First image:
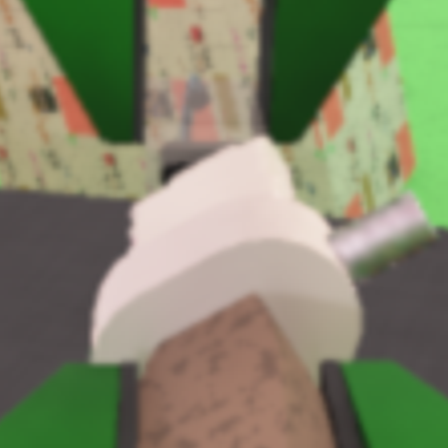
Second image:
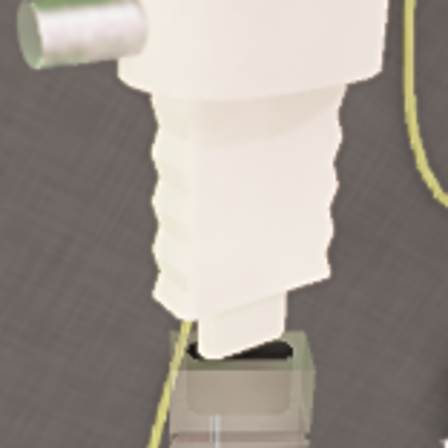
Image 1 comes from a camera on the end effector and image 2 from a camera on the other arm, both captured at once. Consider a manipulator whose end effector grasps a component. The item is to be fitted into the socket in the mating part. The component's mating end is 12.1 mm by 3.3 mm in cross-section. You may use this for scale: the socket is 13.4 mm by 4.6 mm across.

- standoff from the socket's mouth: 3 mm
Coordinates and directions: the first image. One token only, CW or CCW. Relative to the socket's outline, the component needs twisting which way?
CW
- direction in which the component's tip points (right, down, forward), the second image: [-0.01, 0.91, 0.40]
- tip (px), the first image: (208,170)
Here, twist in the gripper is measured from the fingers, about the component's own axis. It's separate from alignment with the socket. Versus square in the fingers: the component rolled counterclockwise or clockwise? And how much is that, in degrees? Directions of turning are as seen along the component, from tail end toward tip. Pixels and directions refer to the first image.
31 deg counterclockwise
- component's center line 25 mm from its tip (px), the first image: (216,256)
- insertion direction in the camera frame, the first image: [-0.05, -0.26, 0.97]
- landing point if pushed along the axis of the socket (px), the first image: (207,162)
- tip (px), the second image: (241,341)
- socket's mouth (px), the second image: (240,350)
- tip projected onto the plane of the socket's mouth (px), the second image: (240,360)
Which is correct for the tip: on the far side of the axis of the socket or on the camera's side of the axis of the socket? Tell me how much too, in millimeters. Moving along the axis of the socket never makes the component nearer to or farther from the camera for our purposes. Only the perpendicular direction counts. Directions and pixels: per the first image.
2 mm to the camera's side
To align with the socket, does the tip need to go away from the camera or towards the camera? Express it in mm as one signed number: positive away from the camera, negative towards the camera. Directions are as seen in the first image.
2
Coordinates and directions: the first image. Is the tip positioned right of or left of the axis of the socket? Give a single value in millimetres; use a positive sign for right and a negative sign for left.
0
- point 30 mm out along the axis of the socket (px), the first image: (216,282)
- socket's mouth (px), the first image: (206,177)
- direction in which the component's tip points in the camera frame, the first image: [-0.05, -0.26, 0.97]
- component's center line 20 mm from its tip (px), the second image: (247,190)
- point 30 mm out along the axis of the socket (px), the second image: (249,122)
